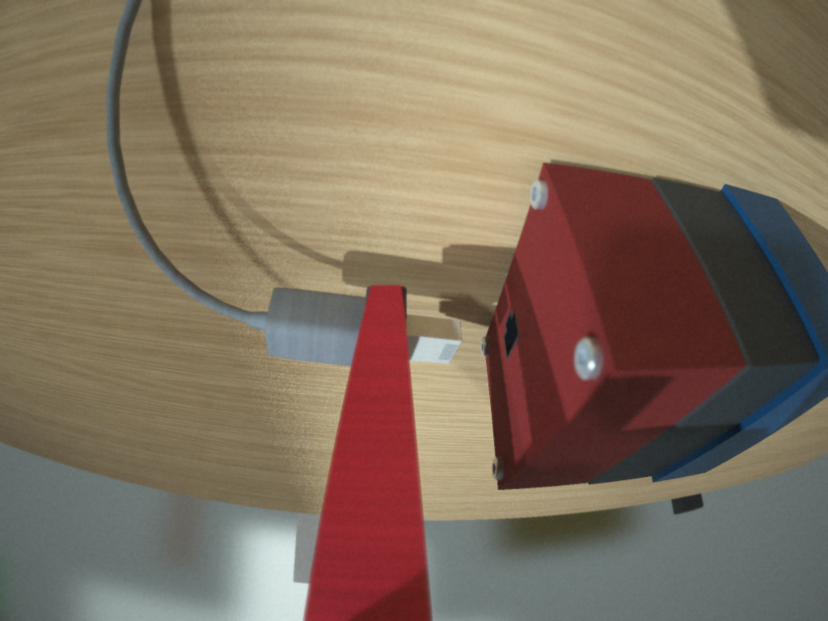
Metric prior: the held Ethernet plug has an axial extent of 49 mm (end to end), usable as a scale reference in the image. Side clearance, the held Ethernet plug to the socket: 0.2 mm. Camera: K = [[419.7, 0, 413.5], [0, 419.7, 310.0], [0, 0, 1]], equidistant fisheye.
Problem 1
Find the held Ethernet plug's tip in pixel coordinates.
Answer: [455, 342]

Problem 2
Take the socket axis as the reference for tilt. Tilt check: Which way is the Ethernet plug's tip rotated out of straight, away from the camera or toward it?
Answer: The tip is rotated 8° away from the camera.

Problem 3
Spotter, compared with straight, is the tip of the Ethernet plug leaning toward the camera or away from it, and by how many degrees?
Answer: Away from the camera, 8°

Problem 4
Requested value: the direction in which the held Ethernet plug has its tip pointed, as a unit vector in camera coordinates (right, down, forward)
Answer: [0.98, 0.12, 0.18]

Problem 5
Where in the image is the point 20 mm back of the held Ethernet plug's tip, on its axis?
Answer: [382, 334]

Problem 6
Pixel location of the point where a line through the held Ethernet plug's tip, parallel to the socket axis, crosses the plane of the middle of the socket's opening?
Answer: [511, 343]

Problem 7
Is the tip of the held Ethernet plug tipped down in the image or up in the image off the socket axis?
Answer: Down

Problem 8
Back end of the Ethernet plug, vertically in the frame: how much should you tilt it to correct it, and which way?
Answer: 4°, down

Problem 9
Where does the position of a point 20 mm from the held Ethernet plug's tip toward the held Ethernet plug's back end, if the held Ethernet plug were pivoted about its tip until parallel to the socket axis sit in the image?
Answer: [381, 340]

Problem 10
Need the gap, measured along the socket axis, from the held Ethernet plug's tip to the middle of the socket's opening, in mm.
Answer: 15.9

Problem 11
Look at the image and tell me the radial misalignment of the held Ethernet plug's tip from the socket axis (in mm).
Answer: 2.3

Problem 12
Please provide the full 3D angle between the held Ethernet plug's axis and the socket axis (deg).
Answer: 9
